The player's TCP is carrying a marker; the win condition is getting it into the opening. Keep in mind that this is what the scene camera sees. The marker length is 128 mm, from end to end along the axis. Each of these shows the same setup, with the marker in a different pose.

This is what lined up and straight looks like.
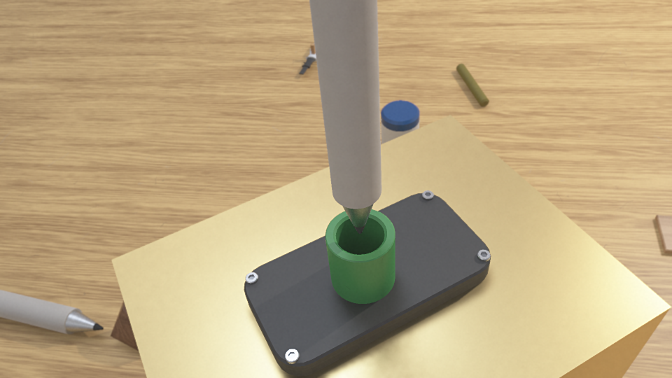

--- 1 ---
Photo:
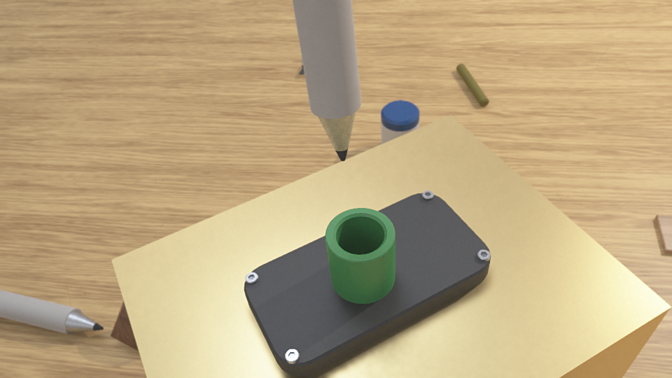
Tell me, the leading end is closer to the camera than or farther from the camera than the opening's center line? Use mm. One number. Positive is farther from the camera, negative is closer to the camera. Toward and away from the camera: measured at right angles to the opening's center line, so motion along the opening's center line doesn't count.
+13.2
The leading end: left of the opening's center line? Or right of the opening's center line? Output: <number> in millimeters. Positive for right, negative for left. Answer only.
-4.0
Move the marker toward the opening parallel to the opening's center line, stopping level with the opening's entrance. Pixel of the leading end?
[347, 208]

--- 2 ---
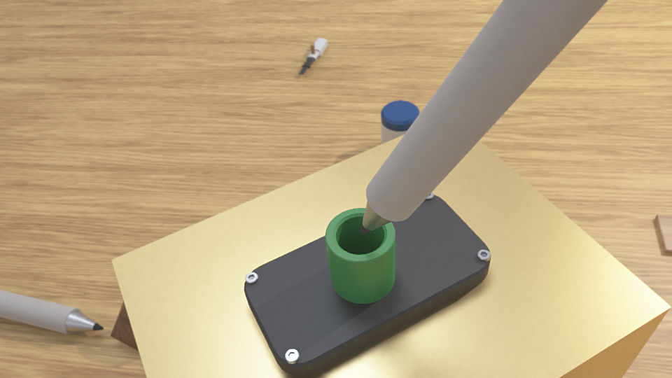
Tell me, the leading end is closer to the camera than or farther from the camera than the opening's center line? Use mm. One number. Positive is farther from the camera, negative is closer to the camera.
-6.0
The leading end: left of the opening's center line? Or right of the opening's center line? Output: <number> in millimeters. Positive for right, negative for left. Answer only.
+1.1
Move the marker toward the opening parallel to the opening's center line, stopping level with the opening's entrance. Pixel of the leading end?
[363, 245]

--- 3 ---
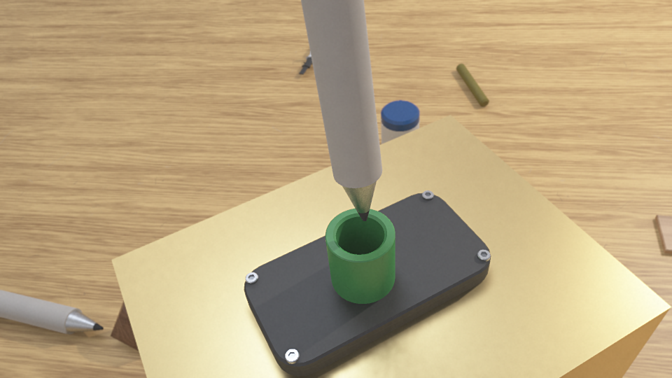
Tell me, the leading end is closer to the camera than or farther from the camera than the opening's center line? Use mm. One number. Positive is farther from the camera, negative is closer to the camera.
+2.3
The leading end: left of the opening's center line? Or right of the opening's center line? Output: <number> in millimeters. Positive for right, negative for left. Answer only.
+2.1
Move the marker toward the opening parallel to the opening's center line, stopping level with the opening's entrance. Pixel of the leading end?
[365, 228]

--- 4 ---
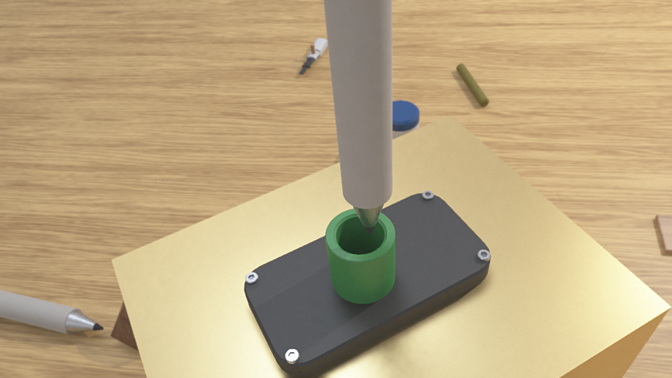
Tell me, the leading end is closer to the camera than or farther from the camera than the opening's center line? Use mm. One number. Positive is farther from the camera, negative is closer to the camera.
-1.2
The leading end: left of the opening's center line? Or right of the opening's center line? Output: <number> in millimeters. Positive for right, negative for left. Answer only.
+3.6
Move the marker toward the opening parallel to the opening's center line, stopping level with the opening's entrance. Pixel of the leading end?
[369, 235]

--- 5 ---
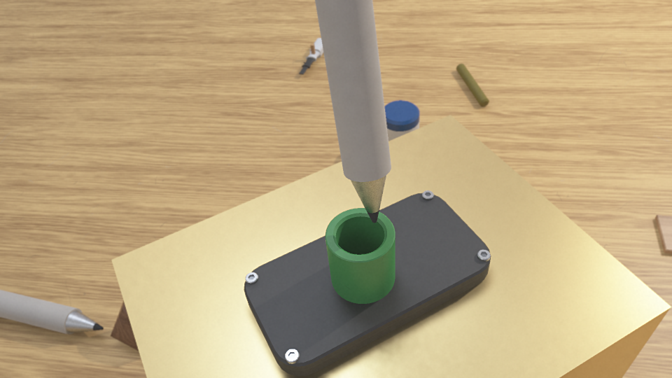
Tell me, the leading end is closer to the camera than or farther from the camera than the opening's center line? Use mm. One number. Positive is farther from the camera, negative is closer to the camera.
+3.4
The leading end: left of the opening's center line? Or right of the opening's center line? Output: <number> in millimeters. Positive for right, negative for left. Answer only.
+5.8
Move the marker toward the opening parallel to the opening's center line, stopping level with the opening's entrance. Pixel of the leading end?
[374, 225]

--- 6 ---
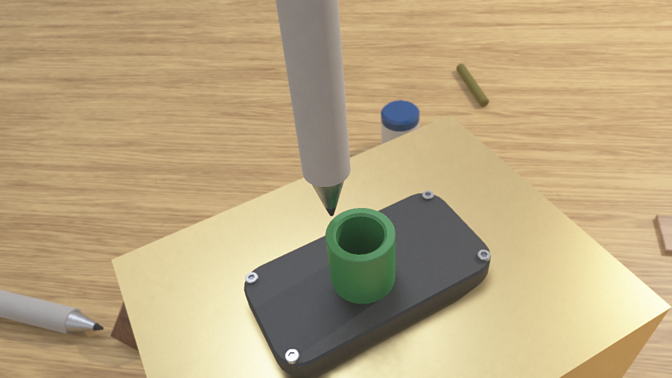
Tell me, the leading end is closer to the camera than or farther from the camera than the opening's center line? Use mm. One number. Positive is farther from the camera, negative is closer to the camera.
+8.2
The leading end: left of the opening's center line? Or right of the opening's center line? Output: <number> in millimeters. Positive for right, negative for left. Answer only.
-10.1
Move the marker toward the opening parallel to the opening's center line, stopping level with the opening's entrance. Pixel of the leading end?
[332, 219]

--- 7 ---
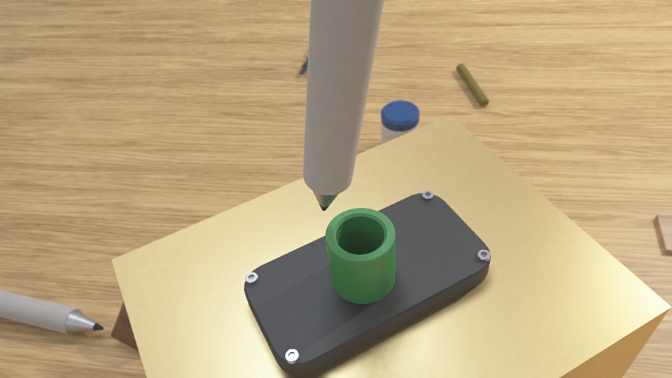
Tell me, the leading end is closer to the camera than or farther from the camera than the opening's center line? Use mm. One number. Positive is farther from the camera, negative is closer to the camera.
+7.7
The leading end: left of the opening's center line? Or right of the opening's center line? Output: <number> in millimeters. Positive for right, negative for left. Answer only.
-12.7
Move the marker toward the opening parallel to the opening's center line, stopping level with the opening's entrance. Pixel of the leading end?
[325, 221]
